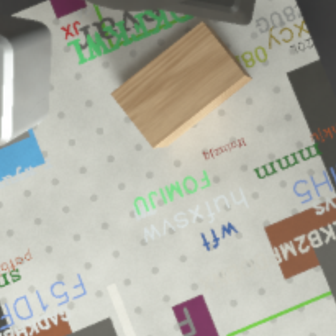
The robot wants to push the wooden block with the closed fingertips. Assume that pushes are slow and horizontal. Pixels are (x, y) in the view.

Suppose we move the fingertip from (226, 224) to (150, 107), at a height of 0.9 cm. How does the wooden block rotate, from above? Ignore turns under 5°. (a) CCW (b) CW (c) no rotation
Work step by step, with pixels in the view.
In the view, it goes mostly up.
The center of mass is at (184, 86).
The push's line passes left of the center of mass.
Pushing up, left of the center of mass, turns it clockwise.
Answer: b
